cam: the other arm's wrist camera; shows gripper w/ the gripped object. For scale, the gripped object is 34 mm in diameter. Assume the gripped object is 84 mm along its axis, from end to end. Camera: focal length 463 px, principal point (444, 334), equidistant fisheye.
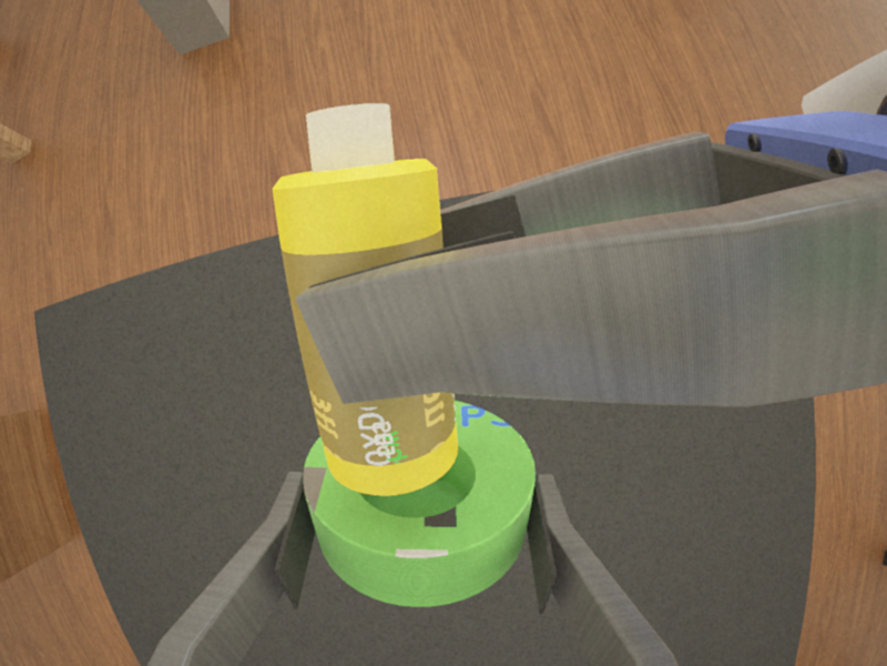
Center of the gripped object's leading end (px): (393, 456)
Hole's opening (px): (415, 472)
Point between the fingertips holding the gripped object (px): (360, 303)
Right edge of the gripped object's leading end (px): (449, 450)
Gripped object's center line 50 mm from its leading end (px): (365, 269)
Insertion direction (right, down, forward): [0.00, 0.89, 0.45]
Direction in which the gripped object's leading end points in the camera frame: [0.07, 0.92, 0.39]
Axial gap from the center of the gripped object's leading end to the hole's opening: 15.8 mm
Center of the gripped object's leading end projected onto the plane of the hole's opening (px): (397, 497)

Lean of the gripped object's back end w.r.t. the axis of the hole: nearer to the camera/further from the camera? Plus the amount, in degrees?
Further, 4°

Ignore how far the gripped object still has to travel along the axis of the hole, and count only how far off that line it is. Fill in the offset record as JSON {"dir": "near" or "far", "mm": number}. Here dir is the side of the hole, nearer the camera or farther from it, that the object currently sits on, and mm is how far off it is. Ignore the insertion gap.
{"dir": "near", "mm": 10.1}

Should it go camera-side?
No.

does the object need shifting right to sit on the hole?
yes

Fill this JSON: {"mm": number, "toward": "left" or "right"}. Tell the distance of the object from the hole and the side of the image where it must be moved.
{"mm": 5.8, "toward": "right"}

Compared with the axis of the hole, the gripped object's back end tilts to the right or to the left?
Left

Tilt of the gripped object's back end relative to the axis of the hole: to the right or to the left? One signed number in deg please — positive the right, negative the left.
-4
